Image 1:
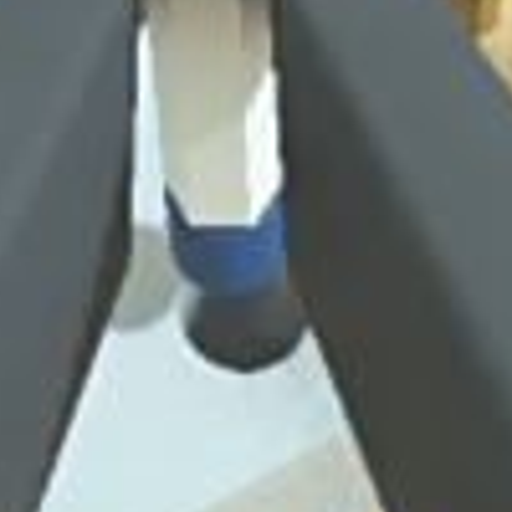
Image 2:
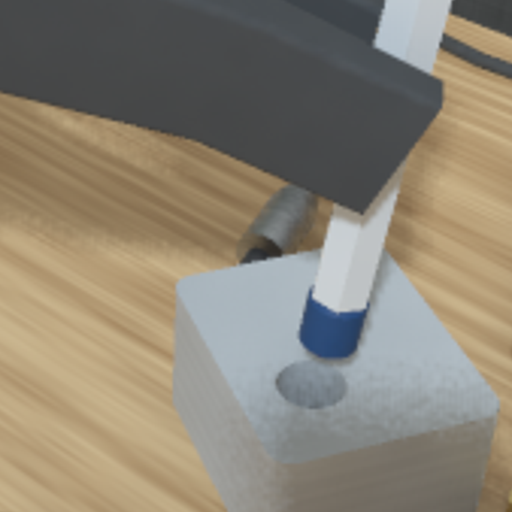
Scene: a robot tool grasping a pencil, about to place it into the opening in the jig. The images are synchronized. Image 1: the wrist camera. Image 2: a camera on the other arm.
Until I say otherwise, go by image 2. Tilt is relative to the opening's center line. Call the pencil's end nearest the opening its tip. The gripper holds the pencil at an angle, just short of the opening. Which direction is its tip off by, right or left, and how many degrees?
Left, 6 degrees
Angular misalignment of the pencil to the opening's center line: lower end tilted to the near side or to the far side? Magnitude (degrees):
near side, 1 degree
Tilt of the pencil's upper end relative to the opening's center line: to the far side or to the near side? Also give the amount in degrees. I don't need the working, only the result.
far side, 1 degree
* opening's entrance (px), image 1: (244, 304)
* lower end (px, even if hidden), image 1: (227, 245)
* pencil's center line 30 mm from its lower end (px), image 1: (212, 33)
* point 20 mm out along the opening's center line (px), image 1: (243, 201)
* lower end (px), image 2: (326, 343)
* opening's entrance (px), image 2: (311, 384)
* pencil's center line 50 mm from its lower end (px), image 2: (398, 73)
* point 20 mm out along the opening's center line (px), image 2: (322, 289)
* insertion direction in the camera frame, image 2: [-0.01, 0.77, 0.64]
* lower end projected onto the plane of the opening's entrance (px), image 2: (322, 380)
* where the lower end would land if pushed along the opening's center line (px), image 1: (228, 284)
